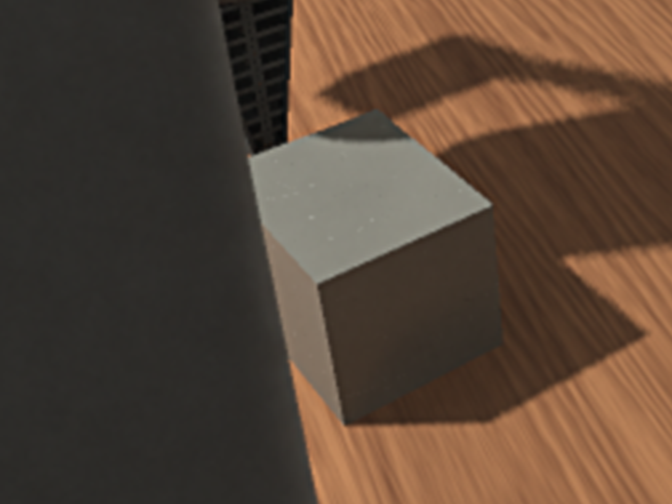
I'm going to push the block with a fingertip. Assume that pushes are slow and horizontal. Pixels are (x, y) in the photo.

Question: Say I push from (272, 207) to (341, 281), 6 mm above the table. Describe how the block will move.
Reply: It slides along with almost no turn.
